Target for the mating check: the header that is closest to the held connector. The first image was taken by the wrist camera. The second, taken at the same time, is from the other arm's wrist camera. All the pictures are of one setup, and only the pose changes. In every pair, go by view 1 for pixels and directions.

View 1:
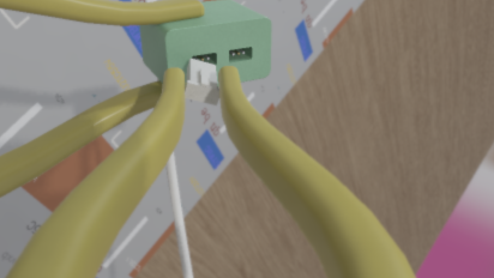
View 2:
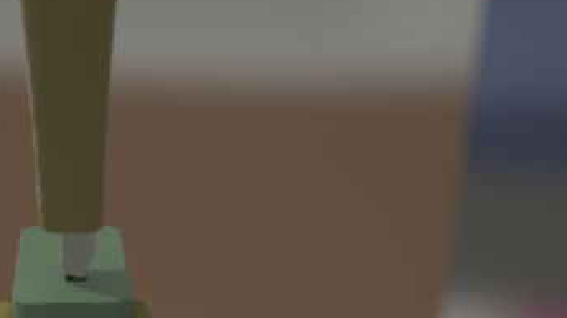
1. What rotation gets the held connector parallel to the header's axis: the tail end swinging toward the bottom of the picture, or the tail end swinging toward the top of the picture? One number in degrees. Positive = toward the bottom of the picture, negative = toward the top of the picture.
0
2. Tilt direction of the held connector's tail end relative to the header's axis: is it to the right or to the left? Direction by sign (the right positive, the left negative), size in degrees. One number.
-21
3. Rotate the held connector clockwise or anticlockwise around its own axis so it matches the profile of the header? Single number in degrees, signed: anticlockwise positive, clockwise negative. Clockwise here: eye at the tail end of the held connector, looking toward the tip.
18
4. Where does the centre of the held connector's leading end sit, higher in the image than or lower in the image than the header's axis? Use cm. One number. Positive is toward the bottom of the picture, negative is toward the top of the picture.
0.1
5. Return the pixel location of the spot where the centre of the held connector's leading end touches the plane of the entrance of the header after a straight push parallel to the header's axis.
(197, 64)

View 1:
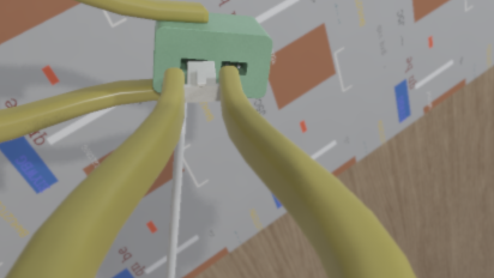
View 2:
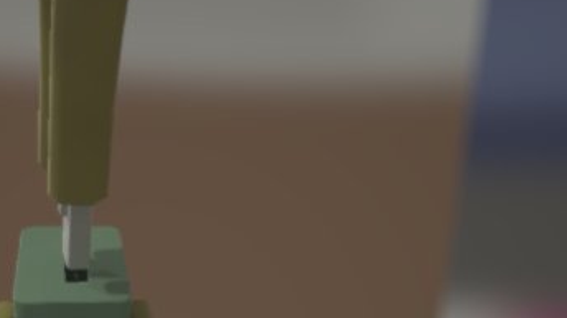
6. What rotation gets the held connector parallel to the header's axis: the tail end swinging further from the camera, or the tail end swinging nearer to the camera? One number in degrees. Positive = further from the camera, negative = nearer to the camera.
-3
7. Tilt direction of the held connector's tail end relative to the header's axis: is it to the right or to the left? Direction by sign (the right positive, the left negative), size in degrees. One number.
-4
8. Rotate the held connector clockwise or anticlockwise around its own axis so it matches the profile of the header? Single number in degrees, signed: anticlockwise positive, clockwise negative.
-7
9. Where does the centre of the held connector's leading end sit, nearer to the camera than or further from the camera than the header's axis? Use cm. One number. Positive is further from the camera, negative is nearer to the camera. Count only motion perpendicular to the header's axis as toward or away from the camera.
0.1
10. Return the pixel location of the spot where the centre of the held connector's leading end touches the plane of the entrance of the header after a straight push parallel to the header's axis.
(200, 65)
